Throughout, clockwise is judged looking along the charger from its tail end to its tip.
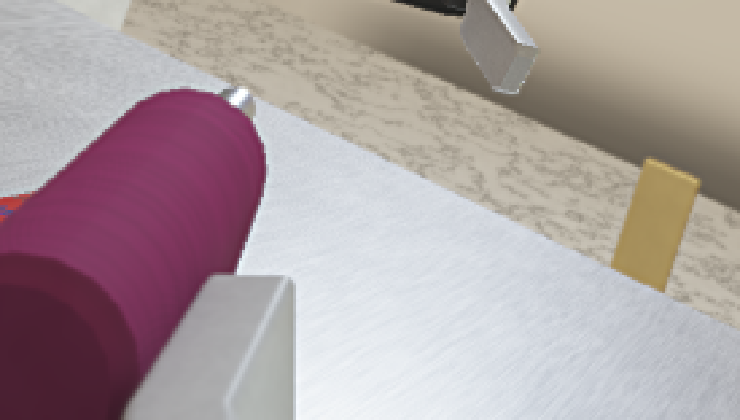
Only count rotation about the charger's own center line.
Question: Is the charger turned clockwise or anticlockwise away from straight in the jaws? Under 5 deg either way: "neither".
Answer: Clockwise

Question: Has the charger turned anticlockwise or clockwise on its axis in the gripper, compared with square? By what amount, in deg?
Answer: Clockwise, 19 deg
